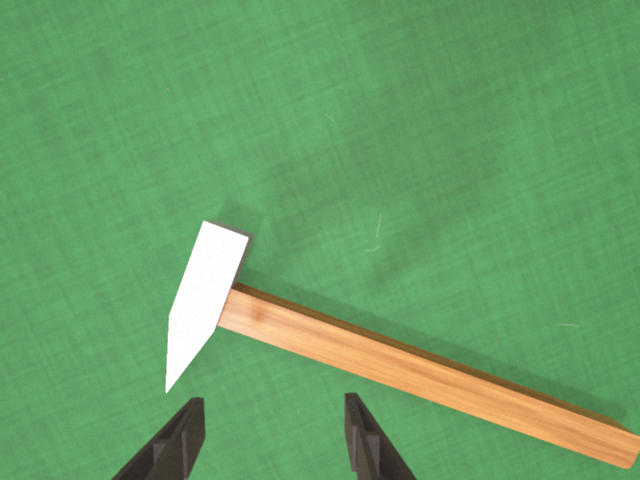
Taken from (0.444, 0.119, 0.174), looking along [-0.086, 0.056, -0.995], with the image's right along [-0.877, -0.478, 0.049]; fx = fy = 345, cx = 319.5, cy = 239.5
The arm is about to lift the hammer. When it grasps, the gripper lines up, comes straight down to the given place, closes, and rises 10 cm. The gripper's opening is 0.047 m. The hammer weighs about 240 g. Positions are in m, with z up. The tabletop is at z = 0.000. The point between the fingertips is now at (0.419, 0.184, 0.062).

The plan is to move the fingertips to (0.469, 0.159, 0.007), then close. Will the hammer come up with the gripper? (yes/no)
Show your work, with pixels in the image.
Open fingertips: (167, 258) and (266, 257)
Their height above the table: 0.007 m
Way in: clear.
The fingers overlap it by 0.014 m from their tips.
Width at the pads: 0.026 m
Once gripped, the pads press on it head-on.
Weight: about 240 g
Center of mass: (245, 305), 0.025 m horizontally from the middle of where it's gripped
The pads can hold that.
Answer: yes
